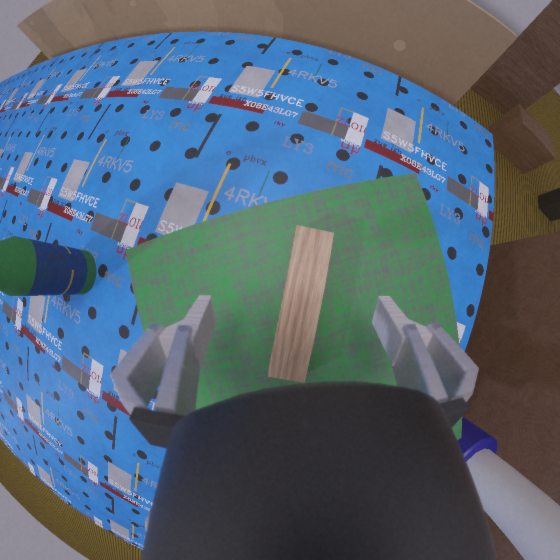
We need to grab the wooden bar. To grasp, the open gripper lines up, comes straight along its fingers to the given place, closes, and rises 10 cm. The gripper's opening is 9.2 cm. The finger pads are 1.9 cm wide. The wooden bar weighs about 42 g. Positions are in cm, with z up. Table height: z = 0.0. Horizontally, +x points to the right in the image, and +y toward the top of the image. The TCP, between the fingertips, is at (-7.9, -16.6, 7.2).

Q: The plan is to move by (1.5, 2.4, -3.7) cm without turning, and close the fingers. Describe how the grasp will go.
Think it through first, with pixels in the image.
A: Open fingertips: (248, 271) and (375, 272)
Their height above the table: 3.4 cm
Way in: clear.
Between the pads: nothing. They close 1.2 cm short of it.
Answer: The fingers miss it, and close on air.
